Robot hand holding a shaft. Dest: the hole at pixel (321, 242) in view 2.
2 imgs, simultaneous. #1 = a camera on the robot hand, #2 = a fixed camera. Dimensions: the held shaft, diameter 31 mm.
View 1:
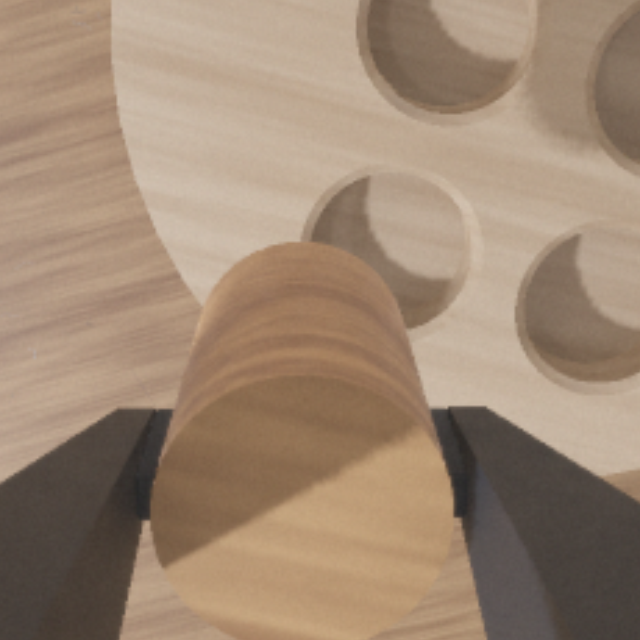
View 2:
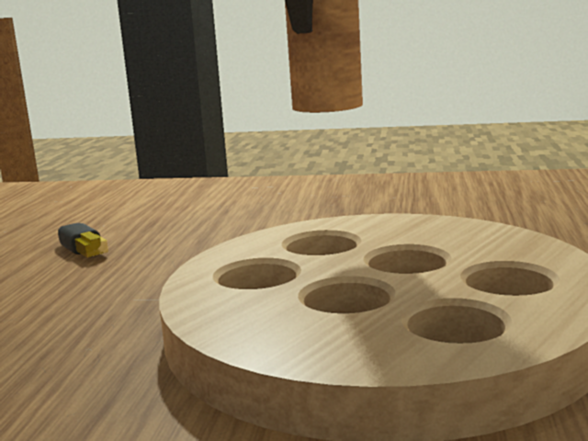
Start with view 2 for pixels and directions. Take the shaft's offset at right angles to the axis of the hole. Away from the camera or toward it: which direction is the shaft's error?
Away from the camera.

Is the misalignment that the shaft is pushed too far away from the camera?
Yes

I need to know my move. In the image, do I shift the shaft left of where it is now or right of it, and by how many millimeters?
Left of it, 5.7 mm
